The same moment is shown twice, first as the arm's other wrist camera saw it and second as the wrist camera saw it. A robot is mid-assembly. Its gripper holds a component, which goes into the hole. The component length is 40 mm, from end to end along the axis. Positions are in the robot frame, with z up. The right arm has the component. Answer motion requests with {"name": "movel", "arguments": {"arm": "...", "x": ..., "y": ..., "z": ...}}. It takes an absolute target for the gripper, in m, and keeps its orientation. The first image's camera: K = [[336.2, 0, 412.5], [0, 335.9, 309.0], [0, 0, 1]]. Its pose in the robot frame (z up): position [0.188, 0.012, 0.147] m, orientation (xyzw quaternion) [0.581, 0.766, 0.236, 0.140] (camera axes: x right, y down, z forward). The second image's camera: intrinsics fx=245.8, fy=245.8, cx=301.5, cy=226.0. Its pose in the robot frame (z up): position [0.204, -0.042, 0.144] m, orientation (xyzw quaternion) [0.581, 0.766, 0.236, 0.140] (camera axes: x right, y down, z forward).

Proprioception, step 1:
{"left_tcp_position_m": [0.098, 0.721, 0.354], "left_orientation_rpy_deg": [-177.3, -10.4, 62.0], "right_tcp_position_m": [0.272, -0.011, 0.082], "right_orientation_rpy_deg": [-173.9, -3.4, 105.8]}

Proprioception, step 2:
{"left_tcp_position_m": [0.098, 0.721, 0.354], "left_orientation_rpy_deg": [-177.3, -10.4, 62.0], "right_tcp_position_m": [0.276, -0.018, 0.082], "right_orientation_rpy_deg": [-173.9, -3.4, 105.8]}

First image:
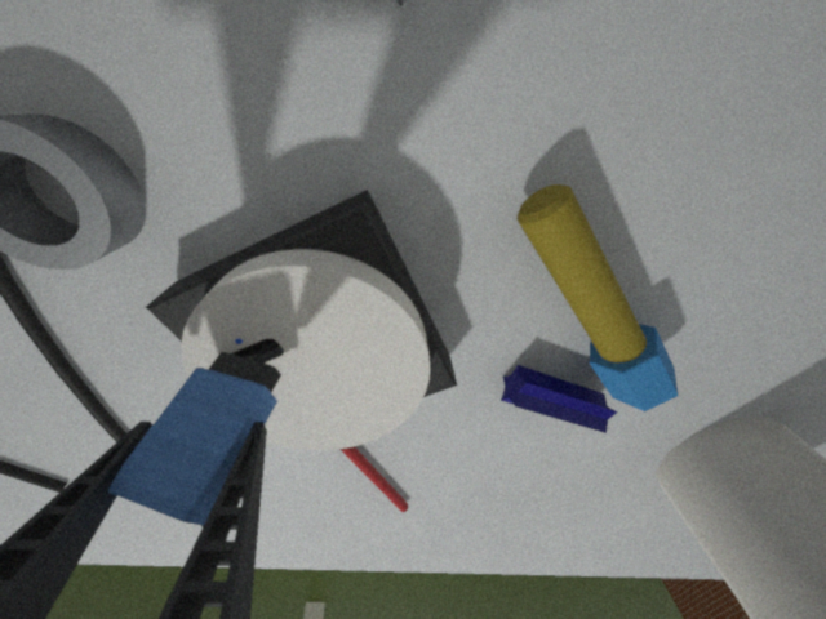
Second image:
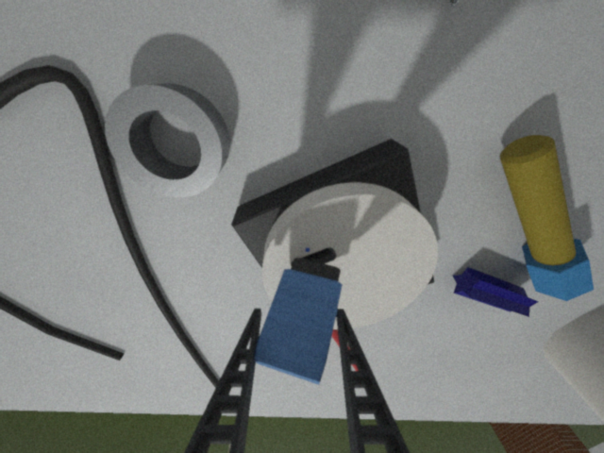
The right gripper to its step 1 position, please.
{"name": "movel", "arguments": {"arm": "right", "x": 0.272, "y": -0.011, "z": 0.082}}
